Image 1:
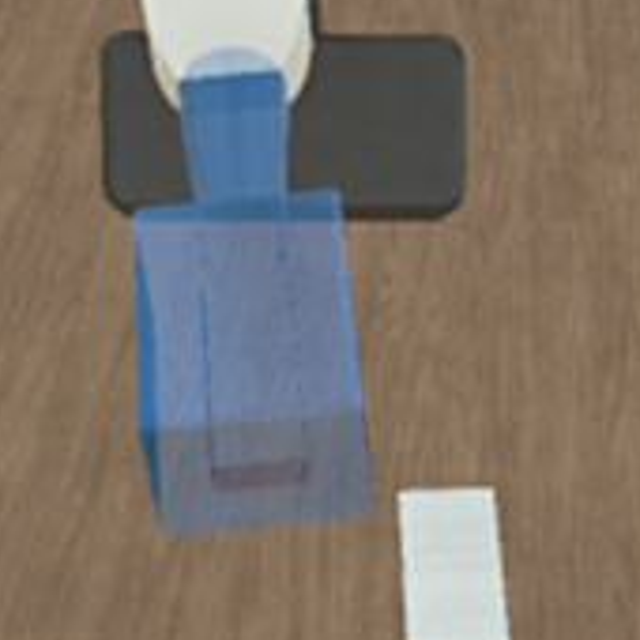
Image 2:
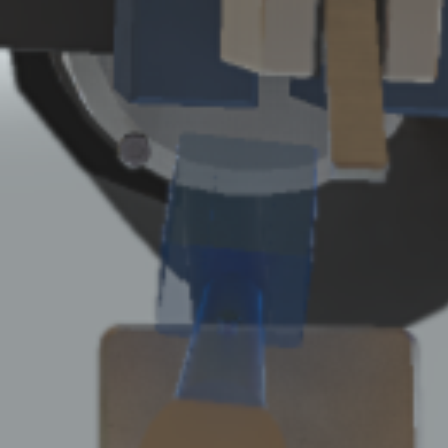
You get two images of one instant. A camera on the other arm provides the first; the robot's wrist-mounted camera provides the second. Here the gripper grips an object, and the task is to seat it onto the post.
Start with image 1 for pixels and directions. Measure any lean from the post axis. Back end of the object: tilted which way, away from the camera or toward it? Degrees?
Away from the camera, 2°
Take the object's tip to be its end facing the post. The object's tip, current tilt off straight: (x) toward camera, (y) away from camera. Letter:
x
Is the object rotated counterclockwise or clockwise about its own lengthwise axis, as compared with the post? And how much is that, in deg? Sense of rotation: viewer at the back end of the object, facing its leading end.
2 degrees clockwise
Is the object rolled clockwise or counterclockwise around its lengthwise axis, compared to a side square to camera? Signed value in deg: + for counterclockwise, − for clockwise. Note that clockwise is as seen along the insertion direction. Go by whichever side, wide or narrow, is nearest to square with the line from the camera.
-3
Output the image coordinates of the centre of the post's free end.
(445,495)
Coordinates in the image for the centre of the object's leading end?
(260,475)
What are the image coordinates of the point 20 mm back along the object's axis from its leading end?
(244,249)
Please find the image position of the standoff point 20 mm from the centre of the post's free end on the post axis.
(426,259)
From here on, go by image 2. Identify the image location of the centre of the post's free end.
(358,173)
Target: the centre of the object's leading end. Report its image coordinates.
(245,182)
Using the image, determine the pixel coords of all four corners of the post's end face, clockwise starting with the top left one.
(335,168), (382,170), (381,178), (335,176)
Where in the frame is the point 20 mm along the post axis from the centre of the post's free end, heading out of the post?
(365,297)
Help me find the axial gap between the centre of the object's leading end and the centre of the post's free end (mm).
1.7
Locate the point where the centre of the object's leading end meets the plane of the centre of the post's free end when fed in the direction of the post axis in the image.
(245,172)
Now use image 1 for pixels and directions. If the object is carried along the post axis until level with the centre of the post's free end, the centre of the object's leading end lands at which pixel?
(260,497)
